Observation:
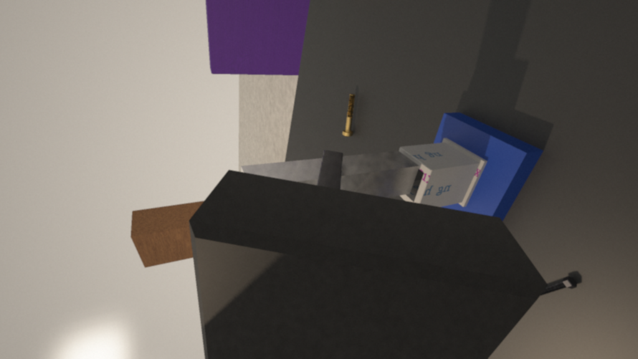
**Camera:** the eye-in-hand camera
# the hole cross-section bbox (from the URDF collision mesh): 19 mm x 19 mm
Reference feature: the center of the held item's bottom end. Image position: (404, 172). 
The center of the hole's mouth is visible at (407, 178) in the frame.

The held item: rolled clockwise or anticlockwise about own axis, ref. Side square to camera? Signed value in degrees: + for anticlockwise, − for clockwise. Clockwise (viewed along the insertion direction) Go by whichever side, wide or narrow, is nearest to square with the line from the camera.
-35
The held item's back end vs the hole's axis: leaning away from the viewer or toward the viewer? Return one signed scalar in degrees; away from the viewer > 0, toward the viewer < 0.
-1
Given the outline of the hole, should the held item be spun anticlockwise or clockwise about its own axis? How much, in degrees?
0°
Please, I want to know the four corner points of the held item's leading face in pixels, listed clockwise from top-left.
(398, 150), (419, 165), (409, 193), (390, 177)
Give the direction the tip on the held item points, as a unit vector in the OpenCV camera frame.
[0.91, -0.12, 0.41]
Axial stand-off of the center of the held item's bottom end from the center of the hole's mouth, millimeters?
1 mm
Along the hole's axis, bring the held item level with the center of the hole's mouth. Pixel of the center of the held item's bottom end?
(406, 171)
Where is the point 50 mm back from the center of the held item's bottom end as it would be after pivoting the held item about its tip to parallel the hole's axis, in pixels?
(323, 183)
